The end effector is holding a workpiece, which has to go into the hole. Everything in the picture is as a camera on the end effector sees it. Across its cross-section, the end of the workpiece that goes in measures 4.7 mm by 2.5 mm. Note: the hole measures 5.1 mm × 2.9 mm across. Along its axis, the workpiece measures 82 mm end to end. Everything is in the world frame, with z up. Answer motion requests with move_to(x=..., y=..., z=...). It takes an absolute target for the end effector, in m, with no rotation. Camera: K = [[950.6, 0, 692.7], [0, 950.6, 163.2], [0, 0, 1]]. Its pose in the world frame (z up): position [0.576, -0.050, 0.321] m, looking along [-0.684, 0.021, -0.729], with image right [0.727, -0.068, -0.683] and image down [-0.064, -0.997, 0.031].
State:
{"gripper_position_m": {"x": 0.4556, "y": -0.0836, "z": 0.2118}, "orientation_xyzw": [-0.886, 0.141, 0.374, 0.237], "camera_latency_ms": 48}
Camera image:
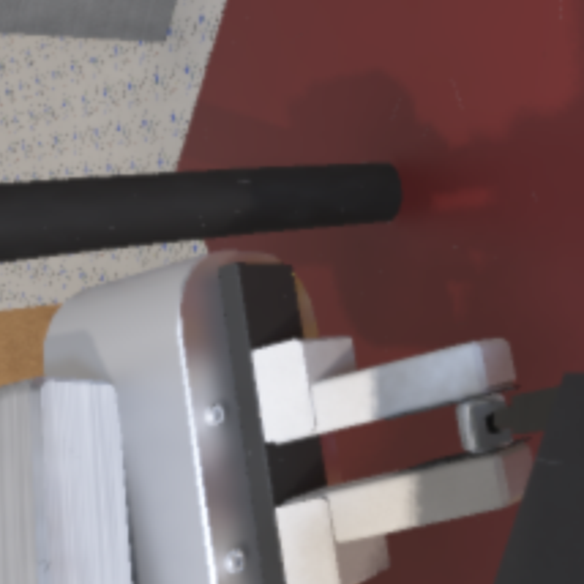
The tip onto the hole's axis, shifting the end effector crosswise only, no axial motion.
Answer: move_to(x=0.4557, y=-0.0848, z=0.2121)
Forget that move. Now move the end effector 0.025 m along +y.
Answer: move_to(x=0.4556, y=-0.0586, z=0.2118)
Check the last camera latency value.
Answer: 48 ms
